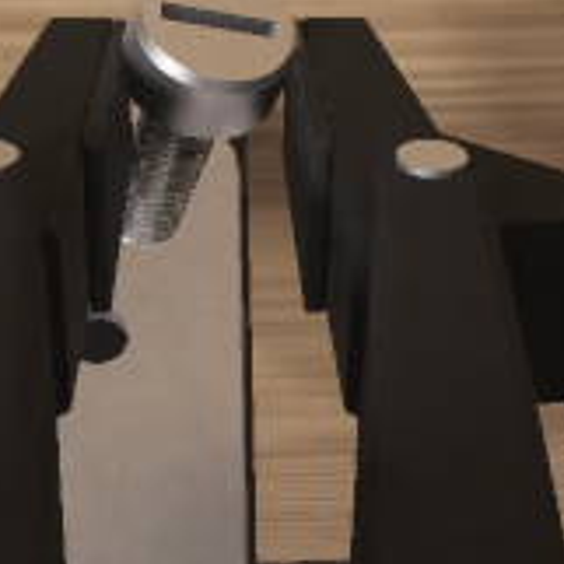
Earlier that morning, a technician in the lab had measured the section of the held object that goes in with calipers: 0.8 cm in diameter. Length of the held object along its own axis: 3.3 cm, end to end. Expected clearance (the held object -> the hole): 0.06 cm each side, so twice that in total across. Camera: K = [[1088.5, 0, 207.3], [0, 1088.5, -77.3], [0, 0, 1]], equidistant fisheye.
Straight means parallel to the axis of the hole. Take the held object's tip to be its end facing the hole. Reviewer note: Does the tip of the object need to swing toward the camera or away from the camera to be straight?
The tip needs to swing 3° toward the camera.

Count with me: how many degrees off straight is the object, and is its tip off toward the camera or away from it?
3 degrees, away from the camera.

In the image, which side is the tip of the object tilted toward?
Left

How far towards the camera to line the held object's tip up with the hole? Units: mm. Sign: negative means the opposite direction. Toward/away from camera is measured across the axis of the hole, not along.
-7.1

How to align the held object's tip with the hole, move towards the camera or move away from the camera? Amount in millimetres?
7.1 mm away

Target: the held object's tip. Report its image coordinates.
(142, 217)

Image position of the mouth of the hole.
(97, 335)

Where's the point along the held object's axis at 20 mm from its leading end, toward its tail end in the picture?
(184, 110)

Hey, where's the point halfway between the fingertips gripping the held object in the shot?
(207, 90)

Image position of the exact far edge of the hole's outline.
(93, 307)

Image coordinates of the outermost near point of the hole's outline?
(100, 363)

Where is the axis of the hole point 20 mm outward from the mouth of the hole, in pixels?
(84, 266)

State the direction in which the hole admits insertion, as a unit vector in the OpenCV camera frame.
[0.00, 0.75, 0.67]

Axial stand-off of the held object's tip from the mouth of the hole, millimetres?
41.1 mm

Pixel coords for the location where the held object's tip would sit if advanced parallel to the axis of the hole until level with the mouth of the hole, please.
(157, 372)

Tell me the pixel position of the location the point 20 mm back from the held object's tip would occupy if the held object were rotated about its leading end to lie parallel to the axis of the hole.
(133, 105)
